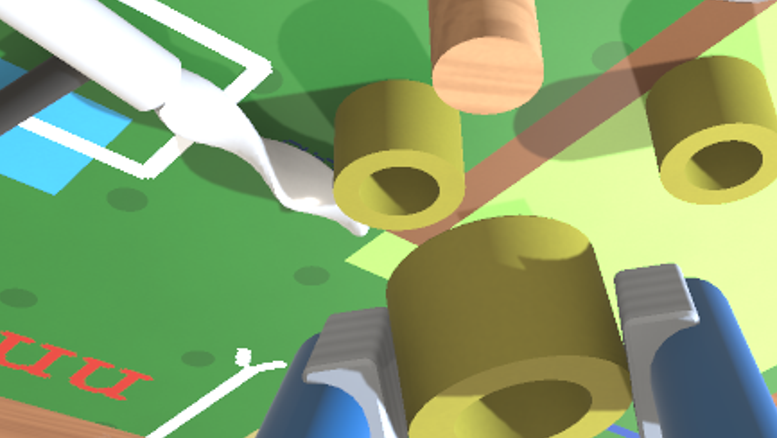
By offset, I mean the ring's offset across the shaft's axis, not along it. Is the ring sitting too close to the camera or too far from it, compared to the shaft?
Too far
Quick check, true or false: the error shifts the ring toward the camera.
False
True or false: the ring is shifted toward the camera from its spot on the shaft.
False
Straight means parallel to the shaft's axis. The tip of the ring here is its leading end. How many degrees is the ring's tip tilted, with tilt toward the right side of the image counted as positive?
-7.1°
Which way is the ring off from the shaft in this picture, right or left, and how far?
Left, 1.8 mm
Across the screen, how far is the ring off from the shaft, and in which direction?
1.8 mm to the left
